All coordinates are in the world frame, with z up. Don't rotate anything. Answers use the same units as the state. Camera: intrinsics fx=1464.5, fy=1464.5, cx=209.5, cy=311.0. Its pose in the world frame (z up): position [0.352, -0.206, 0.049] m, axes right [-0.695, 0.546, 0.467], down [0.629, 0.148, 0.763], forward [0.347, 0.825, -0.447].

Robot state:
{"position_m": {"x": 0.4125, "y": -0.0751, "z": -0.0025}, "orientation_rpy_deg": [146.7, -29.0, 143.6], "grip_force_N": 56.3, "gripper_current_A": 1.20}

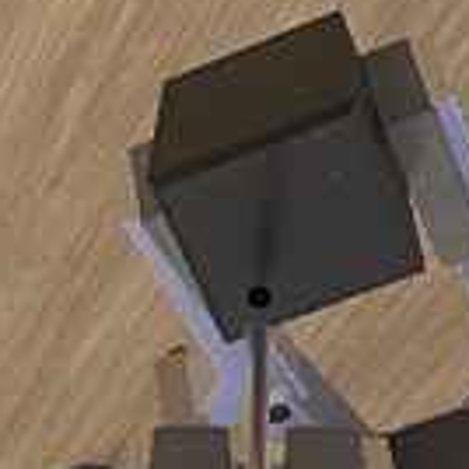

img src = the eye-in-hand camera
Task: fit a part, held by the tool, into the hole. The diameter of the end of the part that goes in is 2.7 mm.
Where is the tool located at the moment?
{"x": 0.4125, "y": -0.0751, "z": -0.0025}

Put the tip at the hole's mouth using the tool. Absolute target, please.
{"x": 0.4114, "y": -0.0745, "z": -0.0045}
